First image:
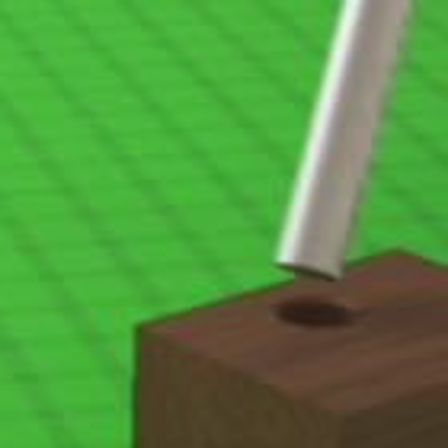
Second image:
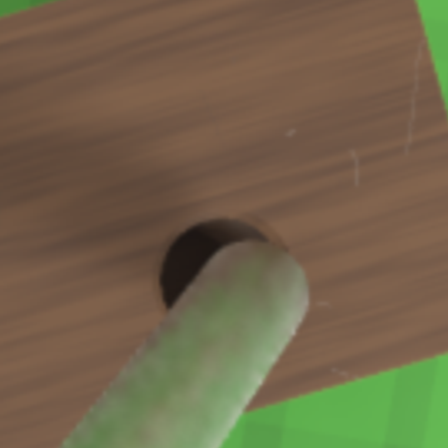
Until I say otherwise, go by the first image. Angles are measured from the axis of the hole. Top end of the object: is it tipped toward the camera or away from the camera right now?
away
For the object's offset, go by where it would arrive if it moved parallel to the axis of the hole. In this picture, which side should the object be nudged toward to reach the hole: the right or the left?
It should be nudged toward the right.
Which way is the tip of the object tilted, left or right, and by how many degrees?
Left, 11.6 degrees
